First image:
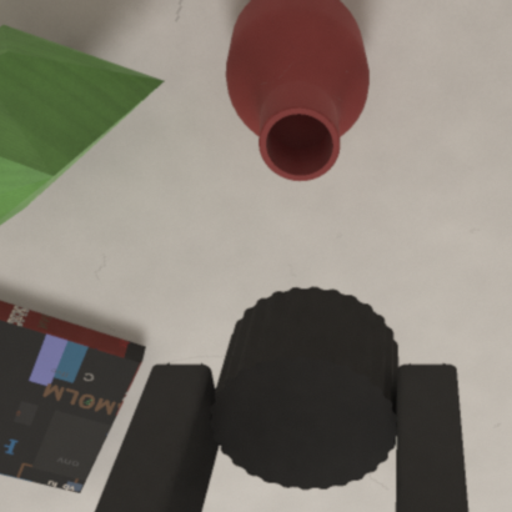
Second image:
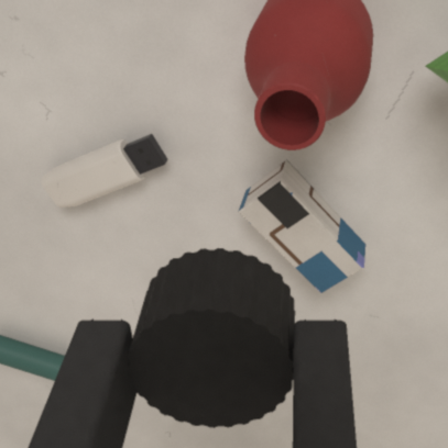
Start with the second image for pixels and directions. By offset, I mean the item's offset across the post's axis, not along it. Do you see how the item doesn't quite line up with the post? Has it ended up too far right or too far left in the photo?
It's ended up too far left.
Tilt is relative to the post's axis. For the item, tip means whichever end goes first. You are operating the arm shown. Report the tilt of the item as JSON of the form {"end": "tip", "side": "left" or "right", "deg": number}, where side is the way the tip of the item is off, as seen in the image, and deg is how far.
{"end": "tip", "side": "left", "deg": 6}
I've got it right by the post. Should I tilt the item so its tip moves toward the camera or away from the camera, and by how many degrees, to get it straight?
Tip toward the camera, 2°
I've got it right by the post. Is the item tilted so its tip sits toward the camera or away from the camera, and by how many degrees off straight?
Tip away from the camera, 2°
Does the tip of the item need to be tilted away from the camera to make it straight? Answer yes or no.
no
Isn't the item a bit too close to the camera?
No
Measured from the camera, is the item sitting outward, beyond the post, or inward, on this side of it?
Outward
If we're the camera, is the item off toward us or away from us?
away from us
